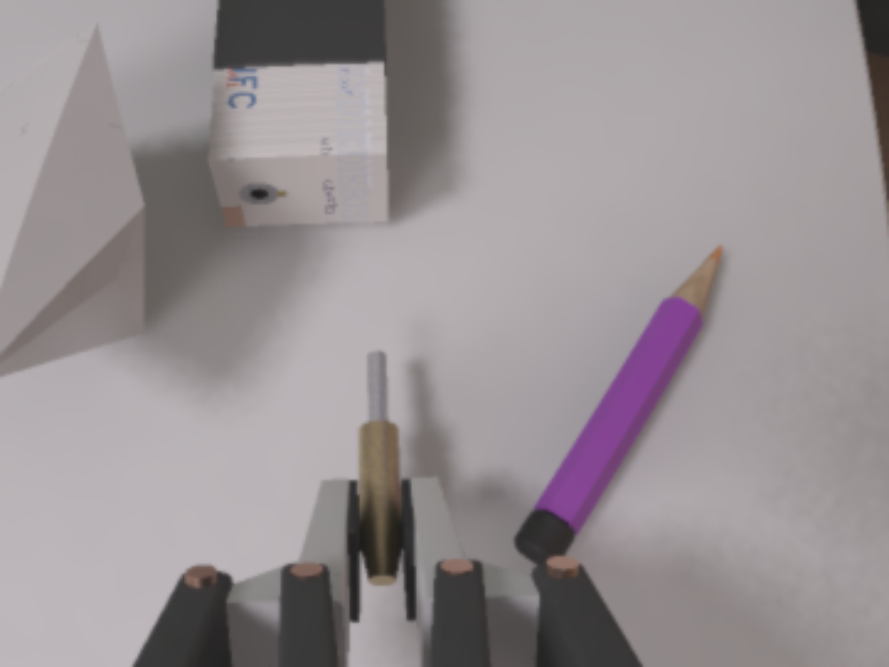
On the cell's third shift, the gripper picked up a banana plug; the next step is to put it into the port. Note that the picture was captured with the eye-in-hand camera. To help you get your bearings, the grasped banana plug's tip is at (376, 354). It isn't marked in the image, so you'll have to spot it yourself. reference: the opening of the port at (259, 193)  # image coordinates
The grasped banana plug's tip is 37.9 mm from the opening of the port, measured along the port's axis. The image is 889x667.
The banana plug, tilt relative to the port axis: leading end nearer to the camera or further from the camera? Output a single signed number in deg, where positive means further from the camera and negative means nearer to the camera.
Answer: 11
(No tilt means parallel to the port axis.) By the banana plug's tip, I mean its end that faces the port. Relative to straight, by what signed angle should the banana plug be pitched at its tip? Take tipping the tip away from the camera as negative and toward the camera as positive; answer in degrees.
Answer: +11°
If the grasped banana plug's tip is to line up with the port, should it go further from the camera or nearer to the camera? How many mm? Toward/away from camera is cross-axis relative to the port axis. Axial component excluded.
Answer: 1 mm nearer
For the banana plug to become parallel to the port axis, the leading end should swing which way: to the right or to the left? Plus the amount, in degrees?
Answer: 0 degrees
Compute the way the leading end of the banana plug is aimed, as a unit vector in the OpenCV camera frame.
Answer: [-0.02, -0.90, 0.43]
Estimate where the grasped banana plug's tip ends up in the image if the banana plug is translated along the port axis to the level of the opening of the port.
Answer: (373, 196)
